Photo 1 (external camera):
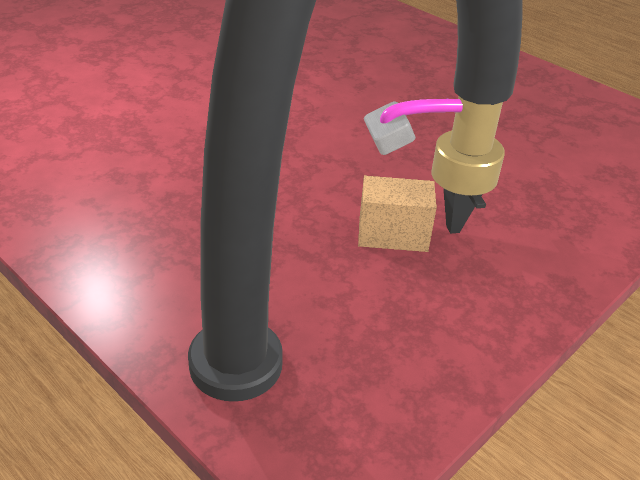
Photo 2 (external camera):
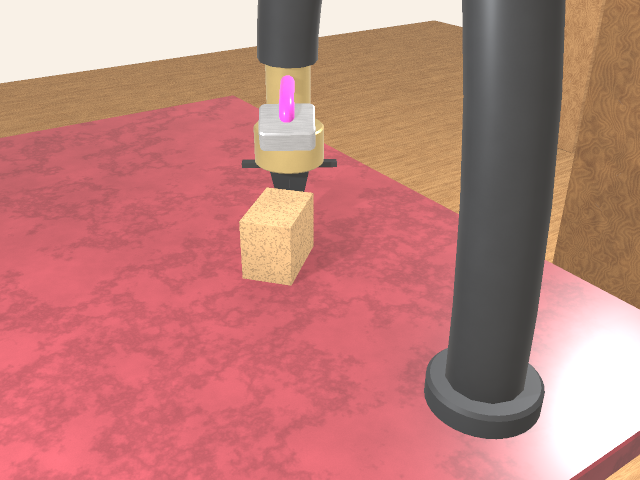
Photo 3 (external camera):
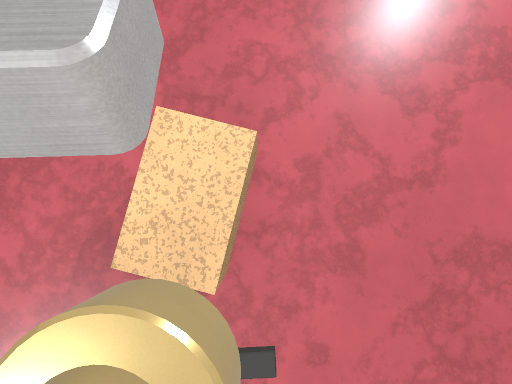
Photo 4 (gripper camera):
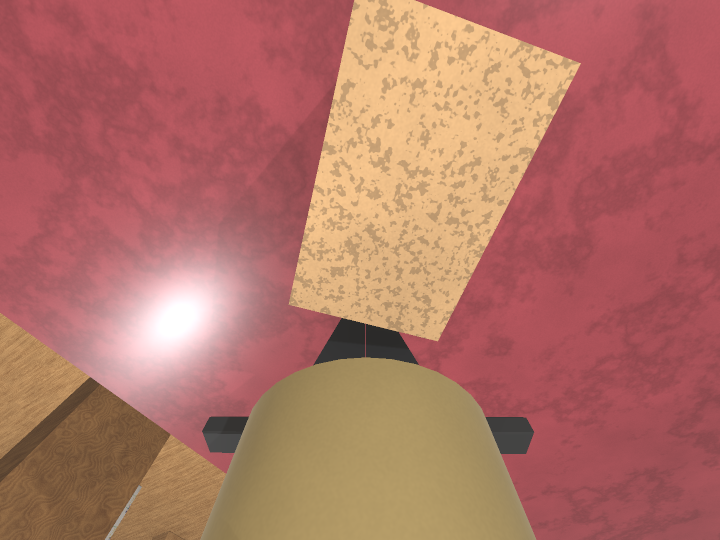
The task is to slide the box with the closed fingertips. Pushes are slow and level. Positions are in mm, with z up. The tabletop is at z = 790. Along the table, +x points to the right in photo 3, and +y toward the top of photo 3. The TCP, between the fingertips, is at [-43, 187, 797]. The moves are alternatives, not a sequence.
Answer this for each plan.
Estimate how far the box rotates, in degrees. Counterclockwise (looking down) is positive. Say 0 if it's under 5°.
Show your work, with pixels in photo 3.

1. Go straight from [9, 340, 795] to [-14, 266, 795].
Center of mass: [197, 201]
Path: [268, 85] to [234, 191]
Looking along the push, its line passes 17 mm left of the center of mass.
Pushing on the left turns it clockwise.
Answer: -10

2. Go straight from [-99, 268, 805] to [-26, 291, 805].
Center of mass: [197, 201]
Path: [102, 187] to [215, 152]
Looking along the push, its line passes 28 mm left of the center of mass.
Pushing on the left turns it clockwise.
Answer: -41
